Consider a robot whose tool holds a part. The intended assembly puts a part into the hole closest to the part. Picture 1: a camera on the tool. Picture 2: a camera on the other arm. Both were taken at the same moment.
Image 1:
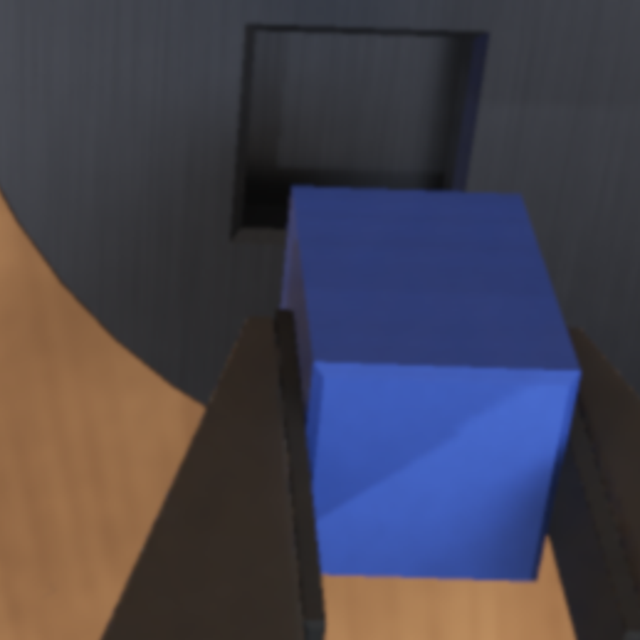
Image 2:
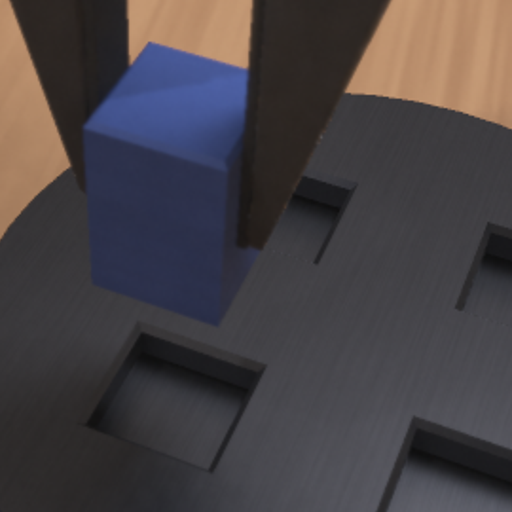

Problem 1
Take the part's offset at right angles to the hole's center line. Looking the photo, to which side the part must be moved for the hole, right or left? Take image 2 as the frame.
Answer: Left
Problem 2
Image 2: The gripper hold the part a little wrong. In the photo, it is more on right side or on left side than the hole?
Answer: Right side
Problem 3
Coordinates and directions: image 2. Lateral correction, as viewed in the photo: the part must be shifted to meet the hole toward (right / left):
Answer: Left
